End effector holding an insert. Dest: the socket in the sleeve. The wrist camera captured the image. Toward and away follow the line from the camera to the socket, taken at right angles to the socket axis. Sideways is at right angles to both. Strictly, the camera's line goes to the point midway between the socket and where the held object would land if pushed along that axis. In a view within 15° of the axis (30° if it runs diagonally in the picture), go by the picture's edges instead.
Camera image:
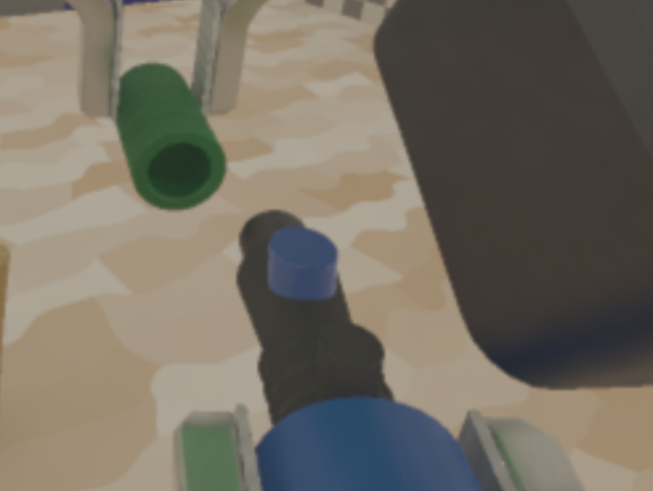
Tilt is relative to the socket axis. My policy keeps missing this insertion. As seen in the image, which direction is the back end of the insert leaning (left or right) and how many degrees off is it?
Left, 7 degrees

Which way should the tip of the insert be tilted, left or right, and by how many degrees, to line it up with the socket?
Left, 7 degrees

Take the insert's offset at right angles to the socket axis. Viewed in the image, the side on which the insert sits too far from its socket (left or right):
Right

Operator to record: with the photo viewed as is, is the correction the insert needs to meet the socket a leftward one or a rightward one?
Leftward

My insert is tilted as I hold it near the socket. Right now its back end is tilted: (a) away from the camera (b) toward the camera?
b

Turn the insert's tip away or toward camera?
toward
